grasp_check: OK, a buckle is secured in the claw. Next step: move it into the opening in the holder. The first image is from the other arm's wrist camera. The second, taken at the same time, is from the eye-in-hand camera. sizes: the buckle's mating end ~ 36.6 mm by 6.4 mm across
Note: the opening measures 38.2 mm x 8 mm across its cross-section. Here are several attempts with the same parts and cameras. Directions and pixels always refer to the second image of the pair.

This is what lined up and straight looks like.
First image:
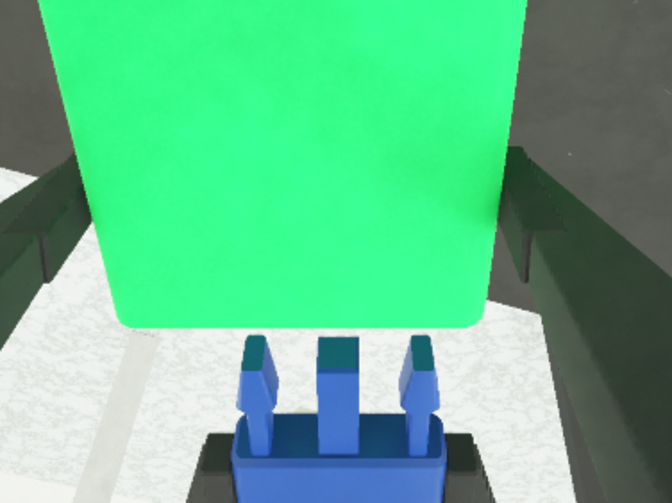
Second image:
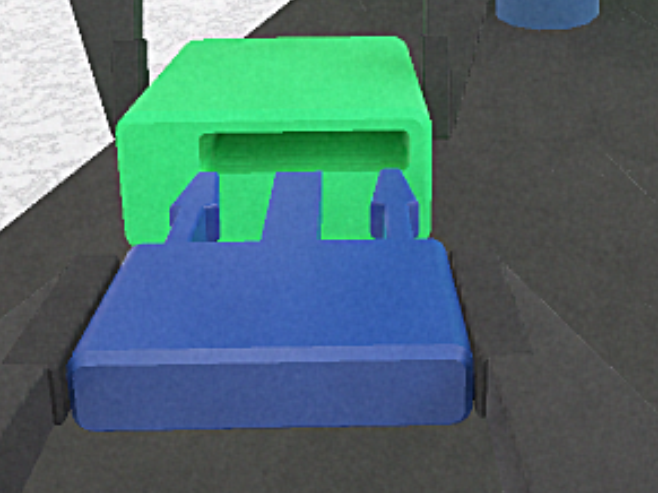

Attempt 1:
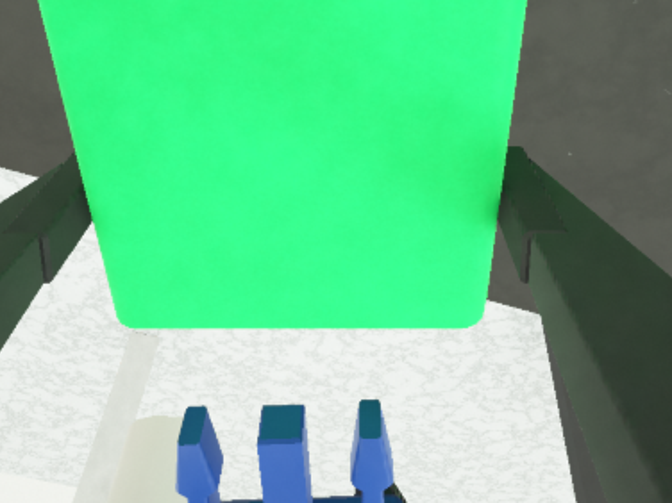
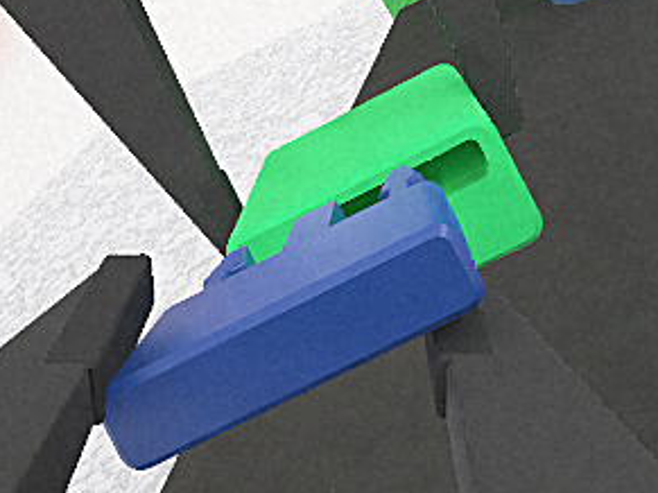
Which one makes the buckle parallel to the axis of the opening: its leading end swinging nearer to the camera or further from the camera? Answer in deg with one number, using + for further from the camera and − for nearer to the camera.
-7
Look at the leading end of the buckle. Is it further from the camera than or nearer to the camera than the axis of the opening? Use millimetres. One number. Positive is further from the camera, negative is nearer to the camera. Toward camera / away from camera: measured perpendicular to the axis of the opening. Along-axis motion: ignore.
-3
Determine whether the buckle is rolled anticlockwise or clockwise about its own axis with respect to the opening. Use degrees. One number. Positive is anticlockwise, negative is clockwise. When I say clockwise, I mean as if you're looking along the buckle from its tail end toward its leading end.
-1
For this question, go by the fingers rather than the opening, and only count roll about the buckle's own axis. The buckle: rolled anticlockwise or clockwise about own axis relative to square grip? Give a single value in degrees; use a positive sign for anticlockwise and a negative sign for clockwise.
26
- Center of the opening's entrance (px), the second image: (394,200)
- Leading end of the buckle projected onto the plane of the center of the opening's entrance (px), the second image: (330,184)

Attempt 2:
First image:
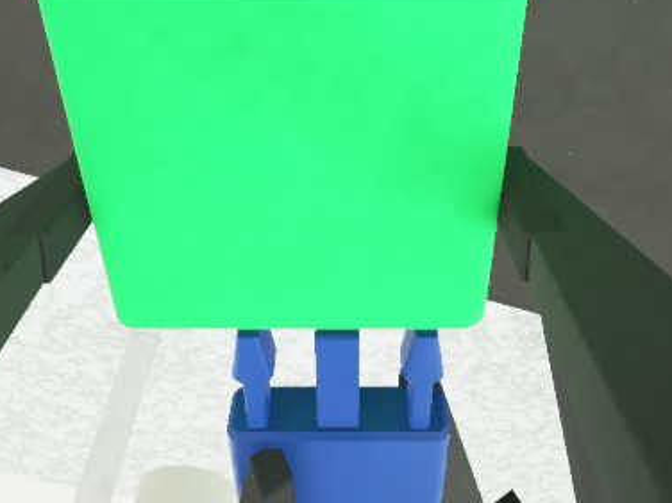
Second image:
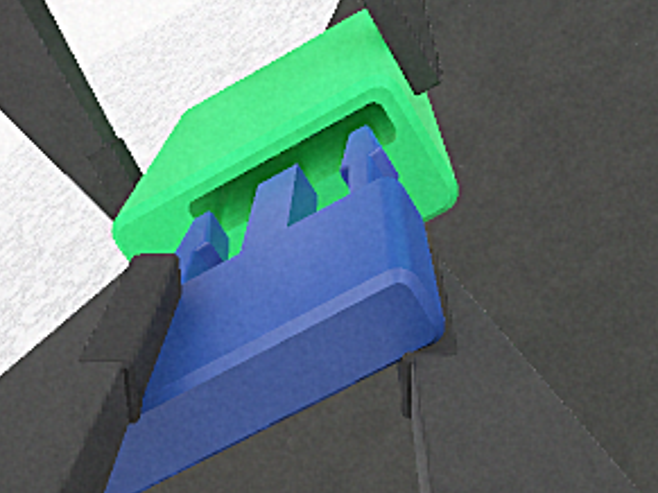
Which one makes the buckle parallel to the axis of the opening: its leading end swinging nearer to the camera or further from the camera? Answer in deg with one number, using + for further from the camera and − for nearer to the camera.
0
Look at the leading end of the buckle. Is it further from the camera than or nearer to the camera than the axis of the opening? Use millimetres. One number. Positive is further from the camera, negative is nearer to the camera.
0
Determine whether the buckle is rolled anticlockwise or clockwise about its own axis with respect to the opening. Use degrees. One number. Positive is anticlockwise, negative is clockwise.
0
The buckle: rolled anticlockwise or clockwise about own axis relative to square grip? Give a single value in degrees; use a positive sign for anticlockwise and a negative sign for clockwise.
29
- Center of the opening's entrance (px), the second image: (291,171)
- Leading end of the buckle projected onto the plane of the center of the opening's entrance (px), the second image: (291,171)
